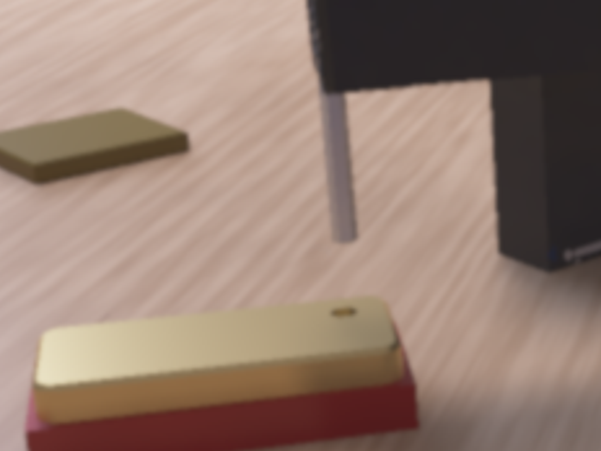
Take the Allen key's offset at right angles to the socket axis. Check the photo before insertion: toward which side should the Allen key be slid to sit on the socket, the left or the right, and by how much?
The left, 1 mm
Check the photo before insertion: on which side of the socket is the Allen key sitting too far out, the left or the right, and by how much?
The right, 1 mm
